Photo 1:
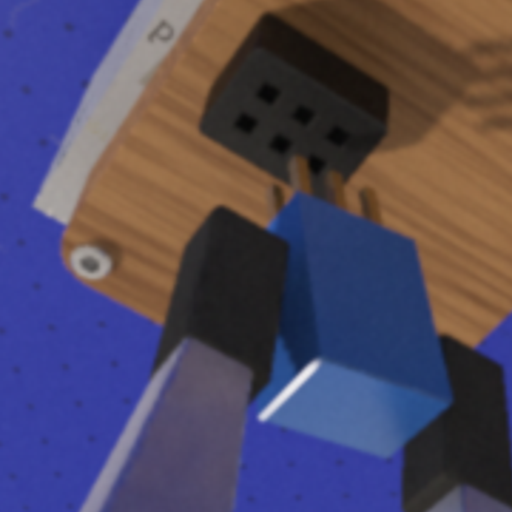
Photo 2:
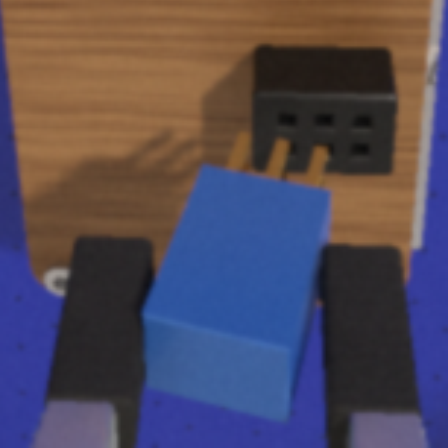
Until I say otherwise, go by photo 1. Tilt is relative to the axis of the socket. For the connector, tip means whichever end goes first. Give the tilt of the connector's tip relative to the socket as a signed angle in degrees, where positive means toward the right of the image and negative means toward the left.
-11°
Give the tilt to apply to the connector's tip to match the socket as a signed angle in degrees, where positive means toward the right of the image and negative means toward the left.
+11°
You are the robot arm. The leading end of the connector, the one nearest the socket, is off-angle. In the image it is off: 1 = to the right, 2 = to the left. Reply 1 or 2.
2
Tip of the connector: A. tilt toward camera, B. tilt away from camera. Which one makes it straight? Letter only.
B
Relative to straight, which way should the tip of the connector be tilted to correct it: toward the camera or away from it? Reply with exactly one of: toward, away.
away
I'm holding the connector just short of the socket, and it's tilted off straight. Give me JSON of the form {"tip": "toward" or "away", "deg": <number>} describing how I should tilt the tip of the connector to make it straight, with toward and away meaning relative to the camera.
{"tip": "away", "deg": 8}
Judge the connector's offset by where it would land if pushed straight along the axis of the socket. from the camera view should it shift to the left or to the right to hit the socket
to the left
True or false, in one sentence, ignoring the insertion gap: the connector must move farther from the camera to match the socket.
False, it must not move farther from the camera.
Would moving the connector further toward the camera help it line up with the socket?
Yes
